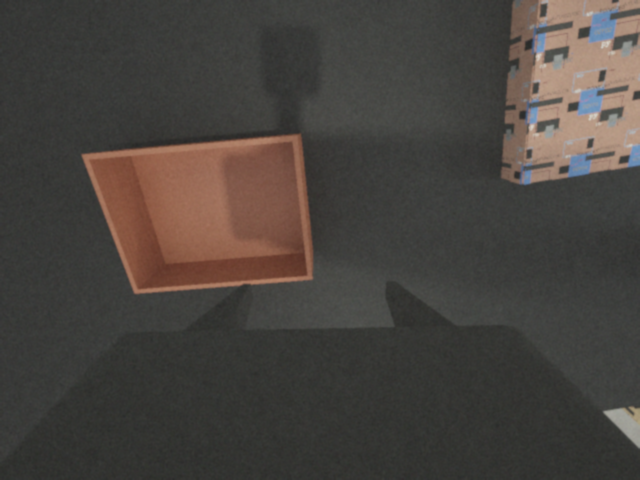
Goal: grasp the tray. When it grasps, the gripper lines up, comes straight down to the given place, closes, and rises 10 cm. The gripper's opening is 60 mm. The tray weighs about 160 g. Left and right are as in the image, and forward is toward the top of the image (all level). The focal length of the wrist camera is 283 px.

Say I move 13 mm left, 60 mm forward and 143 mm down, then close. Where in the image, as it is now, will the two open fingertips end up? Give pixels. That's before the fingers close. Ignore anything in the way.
(265, 137) and (337, 136)

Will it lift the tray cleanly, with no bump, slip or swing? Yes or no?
No
